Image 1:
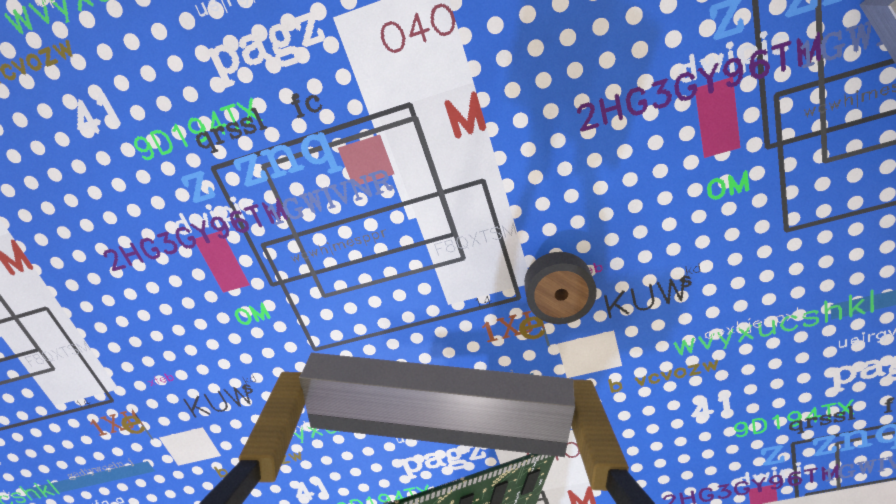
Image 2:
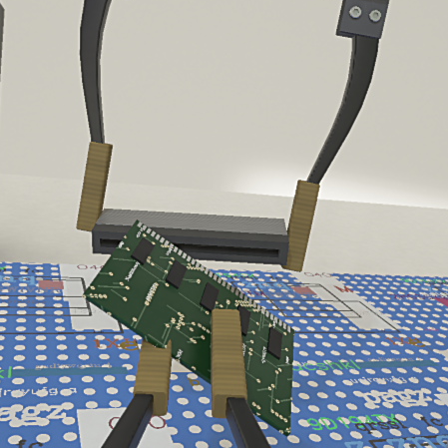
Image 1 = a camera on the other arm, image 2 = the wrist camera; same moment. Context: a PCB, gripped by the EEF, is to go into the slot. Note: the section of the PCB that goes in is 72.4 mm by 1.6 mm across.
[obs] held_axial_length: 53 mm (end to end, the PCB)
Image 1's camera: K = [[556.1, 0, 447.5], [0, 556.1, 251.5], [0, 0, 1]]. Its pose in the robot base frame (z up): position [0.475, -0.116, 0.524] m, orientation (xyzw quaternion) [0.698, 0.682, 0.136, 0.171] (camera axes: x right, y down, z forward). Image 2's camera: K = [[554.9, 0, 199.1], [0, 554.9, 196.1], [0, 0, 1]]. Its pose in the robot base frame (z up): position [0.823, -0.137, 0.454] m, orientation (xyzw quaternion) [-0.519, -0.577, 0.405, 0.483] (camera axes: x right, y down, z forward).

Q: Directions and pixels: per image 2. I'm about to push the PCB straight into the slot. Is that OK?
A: Not yet. Swing the PCB's back end 7° right, pivoting on its leading end. Turn it 32° counterclockwise, as seen from its back end. Shift the PCB 11.4 mm left and 1.6 mm farther from the camera. Then slide it straight in.
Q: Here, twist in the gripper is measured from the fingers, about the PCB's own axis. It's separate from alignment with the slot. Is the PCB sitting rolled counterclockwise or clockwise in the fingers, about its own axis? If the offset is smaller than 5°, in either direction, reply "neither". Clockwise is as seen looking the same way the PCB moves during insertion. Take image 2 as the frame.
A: clockwise
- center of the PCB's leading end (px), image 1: (470, 476)
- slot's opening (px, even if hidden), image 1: (437, 428)
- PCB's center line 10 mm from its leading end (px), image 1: (466, 492)
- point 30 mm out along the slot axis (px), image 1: (438, 481)
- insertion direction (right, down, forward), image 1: [0.00, -0.81, -0.58]
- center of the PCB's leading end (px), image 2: (215, 276)
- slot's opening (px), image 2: (189, 248)
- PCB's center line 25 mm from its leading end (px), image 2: (203, 312)
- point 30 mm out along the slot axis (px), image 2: (183, 285)
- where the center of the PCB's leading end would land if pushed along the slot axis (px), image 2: (217, 247)
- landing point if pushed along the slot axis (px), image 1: (472, 434)
